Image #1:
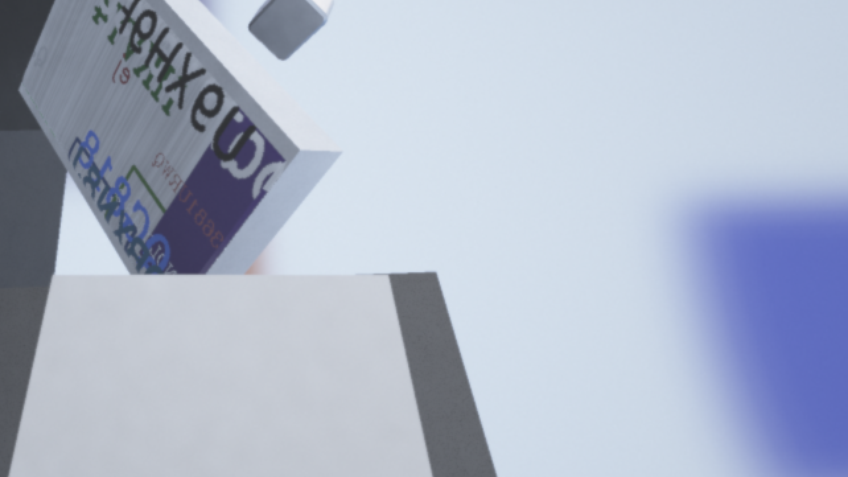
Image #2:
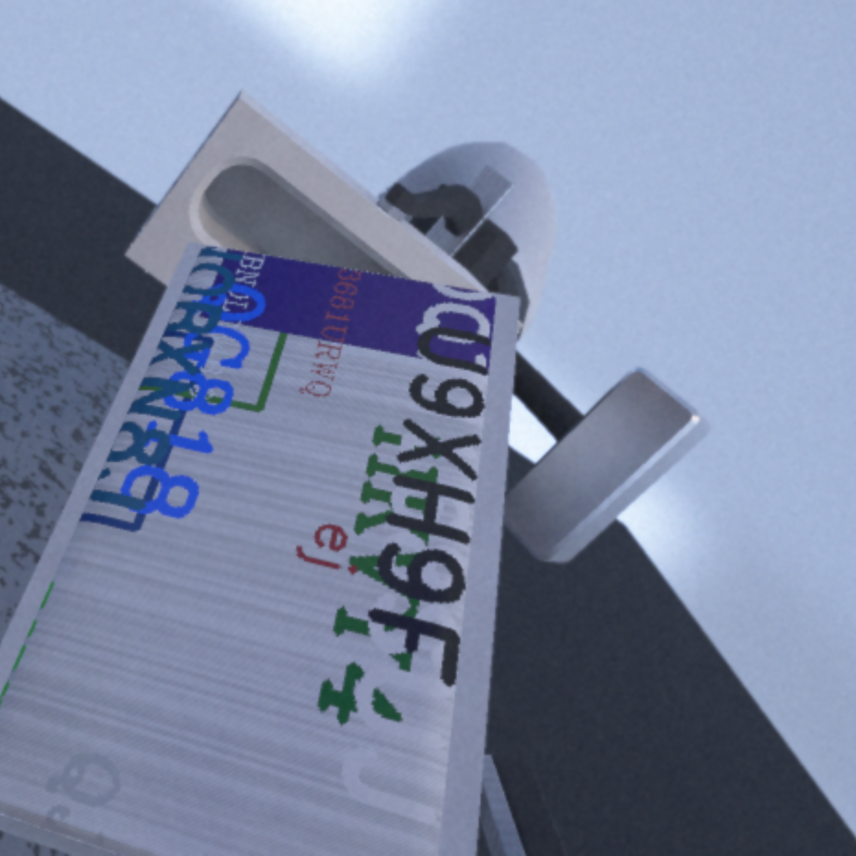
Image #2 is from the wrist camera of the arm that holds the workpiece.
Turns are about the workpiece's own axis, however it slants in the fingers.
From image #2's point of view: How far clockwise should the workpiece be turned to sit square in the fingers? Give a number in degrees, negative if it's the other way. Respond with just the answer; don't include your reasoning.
4
